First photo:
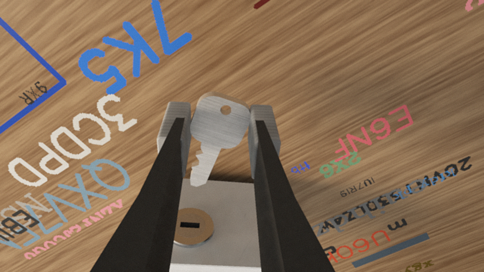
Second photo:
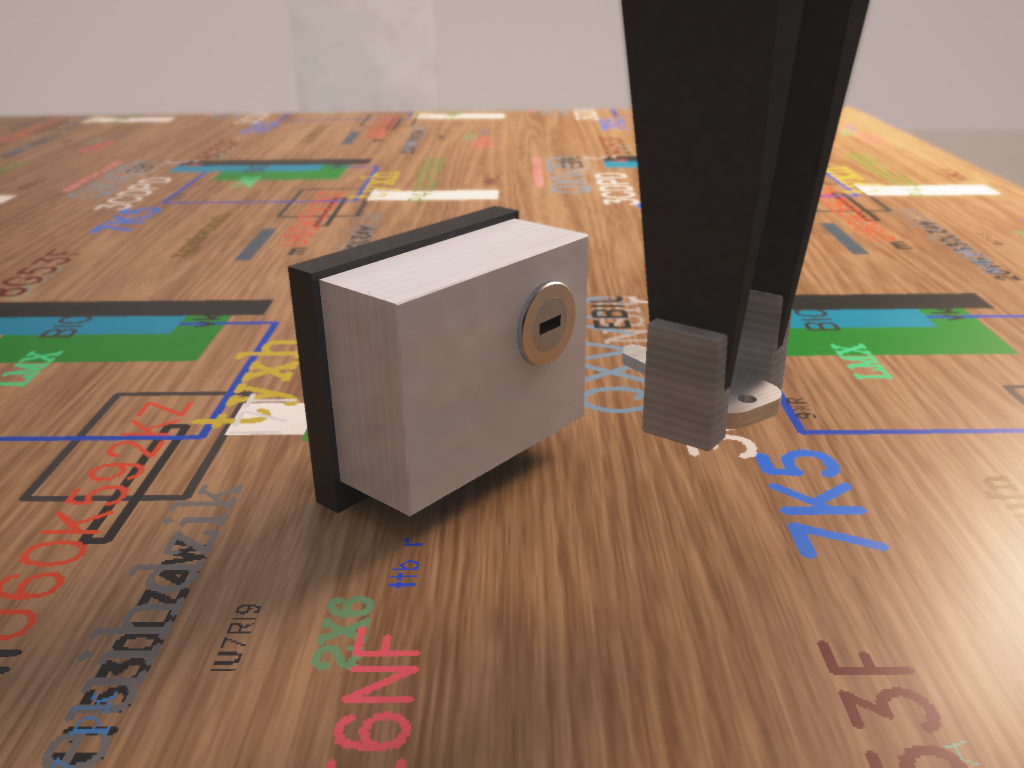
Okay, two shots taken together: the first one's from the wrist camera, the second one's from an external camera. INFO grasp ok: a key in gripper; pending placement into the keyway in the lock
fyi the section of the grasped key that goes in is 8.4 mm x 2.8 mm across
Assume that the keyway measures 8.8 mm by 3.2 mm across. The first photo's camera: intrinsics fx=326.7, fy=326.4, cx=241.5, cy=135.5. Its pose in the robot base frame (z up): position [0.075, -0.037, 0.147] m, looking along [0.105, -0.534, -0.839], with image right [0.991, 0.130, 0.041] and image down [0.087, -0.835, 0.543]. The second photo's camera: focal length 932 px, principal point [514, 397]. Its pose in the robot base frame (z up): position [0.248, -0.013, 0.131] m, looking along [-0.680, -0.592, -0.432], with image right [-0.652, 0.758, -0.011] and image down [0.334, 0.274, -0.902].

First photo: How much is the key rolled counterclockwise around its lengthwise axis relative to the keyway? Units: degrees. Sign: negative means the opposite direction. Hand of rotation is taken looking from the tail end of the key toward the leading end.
0

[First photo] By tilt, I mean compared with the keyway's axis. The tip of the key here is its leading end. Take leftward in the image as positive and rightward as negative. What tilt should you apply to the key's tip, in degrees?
-14°
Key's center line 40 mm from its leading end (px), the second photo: [752, 409]
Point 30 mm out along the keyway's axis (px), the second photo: [647, 353]

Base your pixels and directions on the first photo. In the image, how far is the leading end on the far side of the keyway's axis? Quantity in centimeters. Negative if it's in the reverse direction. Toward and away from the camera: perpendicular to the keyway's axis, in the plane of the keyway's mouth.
0.04
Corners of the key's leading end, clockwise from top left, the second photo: [623, 346], [631, 343], [631, 354], [623, 356]
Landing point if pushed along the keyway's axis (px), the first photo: [191, 224]
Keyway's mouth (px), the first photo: [189, 225]
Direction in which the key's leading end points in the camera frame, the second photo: [-0.57, -0.35, 0.74]

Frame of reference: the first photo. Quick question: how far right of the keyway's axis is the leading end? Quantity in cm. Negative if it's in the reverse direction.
0.06
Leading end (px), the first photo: [193, 183]
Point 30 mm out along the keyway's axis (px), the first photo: [193, 174]
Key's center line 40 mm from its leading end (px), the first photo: [227, 103]
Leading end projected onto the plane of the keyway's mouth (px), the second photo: [548, 327]
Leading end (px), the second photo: [627, 350]
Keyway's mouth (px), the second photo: [550, 324]
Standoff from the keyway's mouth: 2.47 cm
